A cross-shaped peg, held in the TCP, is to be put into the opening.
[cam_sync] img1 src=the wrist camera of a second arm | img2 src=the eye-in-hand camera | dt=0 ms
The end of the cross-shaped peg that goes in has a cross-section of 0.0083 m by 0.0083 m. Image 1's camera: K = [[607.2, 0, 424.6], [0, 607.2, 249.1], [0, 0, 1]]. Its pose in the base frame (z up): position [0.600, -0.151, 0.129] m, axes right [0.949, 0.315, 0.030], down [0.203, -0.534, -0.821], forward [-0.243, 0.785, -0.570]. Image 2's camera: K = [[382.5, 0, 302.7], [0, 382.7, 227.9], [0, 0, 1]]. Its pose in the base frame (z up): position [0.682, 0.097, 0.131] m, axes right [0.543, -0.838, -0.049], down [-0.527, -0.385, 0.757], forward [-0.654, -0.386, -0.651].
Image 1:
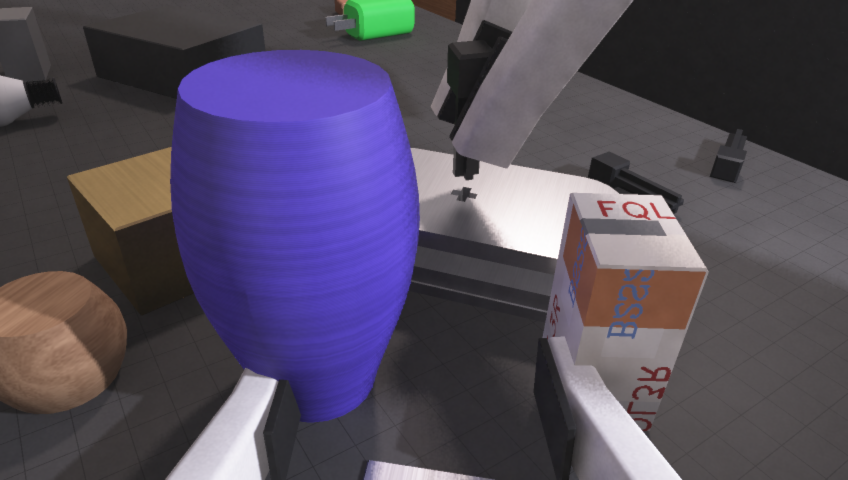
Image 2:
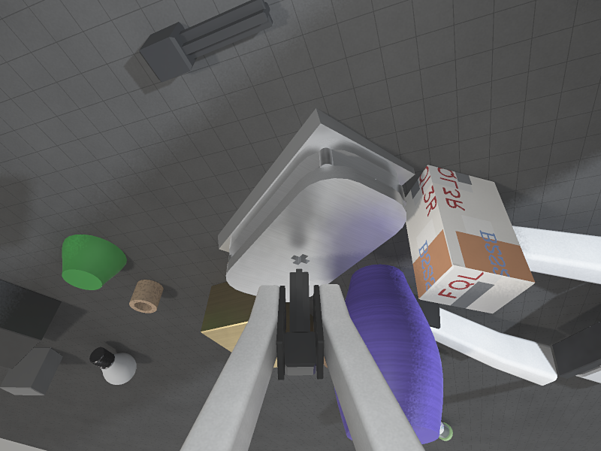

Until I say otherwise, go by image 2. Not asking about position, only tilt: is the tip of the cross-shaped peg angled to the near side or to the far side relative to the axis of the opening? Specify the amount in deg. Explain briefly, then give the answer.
Tip at [299, 273]
30 mm back along its center line: [300, 338]
If it were straight, that would be at [300, 338]
The difference has a component of 0.1 px to the near side
At about 1.0 px/mm, that's 0.1 / 1.0 = 0.1 mm
Its rear end leans asin(0.1 / 30) = 0° that way
Answer: 0°
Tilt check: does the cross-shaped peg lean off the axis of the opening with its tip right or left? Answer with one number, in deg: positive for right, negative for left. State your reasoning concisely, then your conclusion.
Tip at [299, 273]
30 mm back along its center line: [300, 338]
If it were straight, that would be at [300, 338]
The difference has a component of 0.0 px right
At about 2.53 px/mm, that's 0.0 / 2.53 = 0.0 mm
Its rear end leans asin(0.0 / 30) = 0° that way
Answer: 0
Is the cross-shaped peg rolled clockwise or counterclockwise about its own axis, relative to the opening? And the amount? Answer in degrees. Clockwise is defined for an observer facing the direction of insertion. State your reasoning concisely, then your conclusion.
Across its tip, its midline runs from [290, 273] to [307, 272]
Matched to the opening, that would run from [292, 270] to [306, 275]
So it's rolled about 33° counterclockwise
Answer: 33° counterclockwise
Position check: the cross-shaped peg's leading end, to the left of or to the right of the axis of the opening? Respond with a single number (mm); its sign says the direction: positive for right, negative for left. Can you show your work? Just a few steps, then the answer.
Tip at [299, 273], opening at [300, 259]
Gap along the axis ≈ 7.4 mm
Pushed straight in, it lands at [298, 259]
Its miss has a component of 1.4 px left
Scale that way ≈ 2.19 px/mm
Offset = 1.4 / 2.19 = 0.6 mm
Answer: -0.6
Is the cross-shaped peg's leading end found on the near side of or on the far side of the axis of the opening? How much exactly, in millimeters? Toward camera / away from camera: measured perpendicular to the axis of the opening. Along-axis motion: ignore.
0.4 mm to the near side
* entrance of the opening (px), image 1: [464, 194]
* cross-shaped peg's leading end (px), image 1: [465, 174]
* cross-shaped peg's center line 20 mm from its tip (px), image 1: [468, 119]
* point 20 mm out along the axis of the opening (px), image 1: [467, 141]
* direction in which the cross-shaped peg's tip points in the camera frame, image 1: [-0.01, 0.78, 0.63]
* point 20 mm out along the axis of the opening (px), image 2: [301, 299]
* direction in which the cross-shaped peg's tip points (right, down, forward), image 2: [-0.02, -0.78, 0.62]
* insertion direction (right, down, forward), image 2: [-0.02, -0.79, 0.62]
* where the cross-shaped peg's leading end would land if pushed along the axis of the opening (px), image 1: [464, 192]
